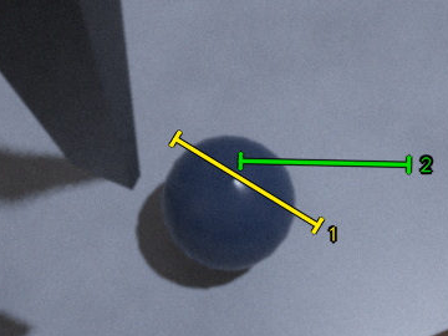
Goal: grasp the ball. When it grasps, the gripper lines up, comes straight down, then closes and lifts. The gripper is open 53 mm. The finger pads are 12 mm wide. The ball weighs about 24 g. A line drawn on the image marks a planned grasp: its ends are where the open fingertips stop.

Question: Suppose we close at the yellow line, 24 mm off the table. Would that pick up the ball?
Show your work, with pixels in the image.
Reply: Open fingertips: (175, 138) and (317, 225)
Way in: clear.
The fingers overlap it by 18 mm from their tips.
Width at the pads: 40 mm
Once gripped, the pads press on it about 15° from head-on.
Weight: about 24 g
Center of mass: (228, 201), 8 mm horizontally from the middle of where it's gripped
The pads can hold that.
Answer: Yes.
